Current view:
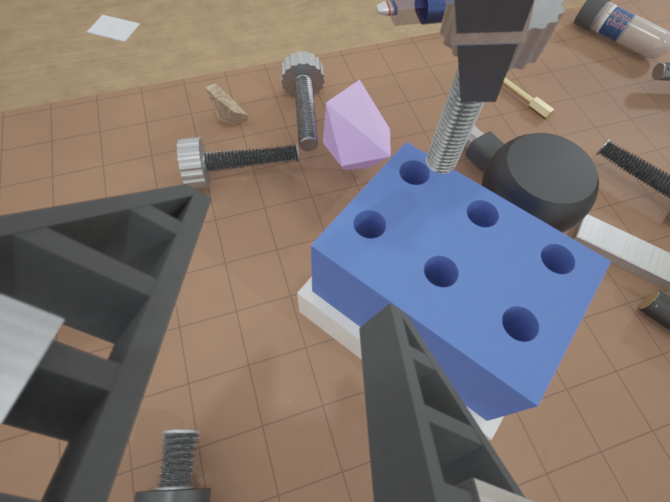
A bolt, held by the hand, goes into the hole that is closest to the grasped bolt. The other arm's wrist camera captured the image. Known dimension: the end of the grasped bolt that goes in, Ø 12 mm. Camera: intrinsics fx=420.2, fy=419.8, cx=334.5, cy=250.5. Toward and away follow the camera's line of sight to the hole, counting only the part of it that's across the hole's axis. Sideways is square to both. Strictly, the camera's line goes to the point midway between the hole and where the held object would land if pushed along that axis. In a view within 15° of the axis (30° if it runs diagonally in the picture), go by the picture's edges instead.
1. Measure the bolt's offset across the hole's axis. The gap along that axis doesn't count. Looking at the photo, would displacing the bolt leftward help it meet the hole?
Yes
